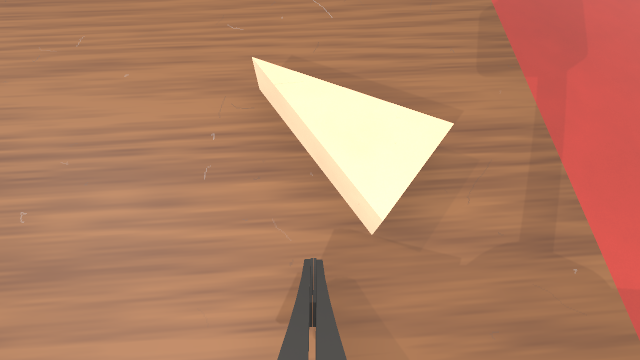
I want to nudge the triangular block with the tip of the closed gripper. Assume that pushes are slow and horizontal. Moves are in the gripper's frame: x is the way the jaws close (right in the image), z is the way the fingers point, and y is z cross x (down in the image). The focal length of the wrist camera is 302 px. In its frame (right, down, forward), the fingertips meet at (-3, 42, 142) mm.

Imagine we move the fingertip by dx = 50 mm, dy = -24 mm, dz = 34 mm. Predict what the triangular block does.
It slides, and turns counterclockwise by about 30° (seen from above).

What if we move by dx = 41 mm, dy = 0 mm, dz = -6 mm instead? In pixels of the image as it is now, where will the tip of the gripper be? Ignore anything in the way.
(403, 280)
